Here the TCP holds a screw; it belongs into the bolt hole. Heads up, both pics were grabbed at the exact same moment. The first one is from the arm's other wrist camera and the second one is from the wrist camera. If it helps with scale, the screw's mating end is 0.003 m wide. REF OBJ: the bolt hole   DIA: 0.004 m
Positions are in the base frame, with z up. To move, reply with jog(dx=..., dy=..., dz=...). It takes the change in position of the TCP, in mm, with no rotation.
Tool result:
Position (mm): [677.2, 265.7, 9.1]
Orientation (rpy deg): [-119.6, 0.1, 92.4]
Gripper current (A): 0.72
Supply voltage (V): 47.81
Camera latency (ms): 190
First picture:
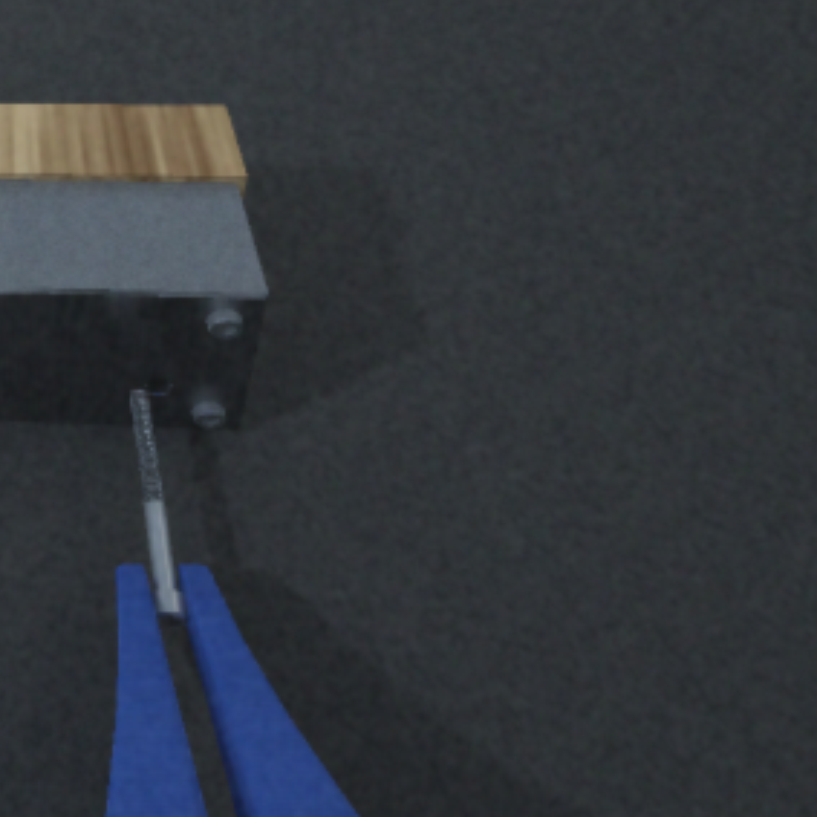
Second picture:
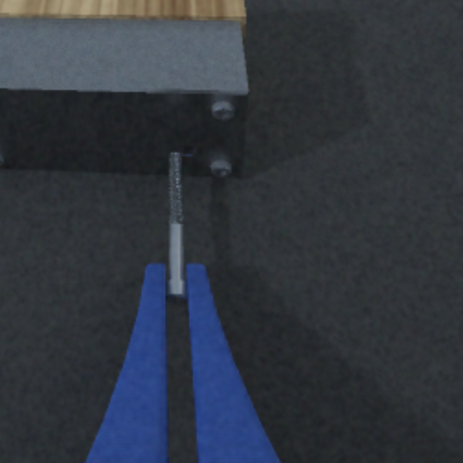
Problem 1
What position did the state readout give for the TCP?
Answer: [677.2, 265.7, 9.1]
